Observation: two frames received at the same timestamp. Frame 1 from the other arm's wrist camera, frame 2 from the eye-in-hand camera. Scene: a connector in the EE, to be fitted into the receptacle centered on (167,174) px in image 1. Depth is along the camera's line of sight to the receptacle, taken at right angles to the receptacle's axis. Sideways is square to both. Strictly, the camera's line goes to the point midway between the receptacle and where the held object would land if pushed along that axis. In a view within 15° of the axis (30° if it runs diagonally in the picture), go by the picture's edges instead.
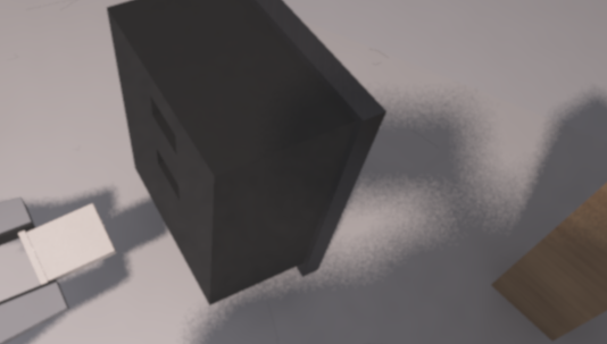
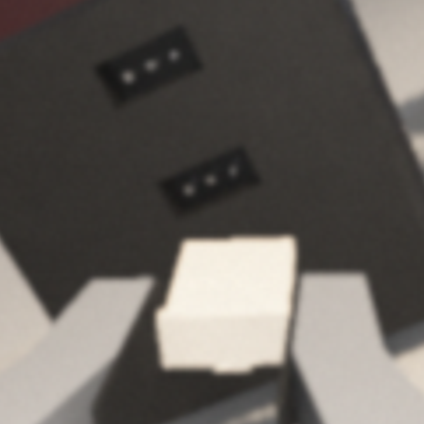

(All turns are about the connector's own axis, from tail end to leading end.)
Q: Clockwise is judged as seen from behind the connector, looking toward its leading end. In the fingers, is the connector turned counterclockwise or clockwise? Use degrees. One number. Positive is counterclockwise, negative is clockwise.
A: 0

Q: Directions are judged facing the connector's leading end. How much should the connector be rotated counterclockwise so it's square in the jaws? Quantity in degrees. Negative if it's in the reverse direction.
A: 0
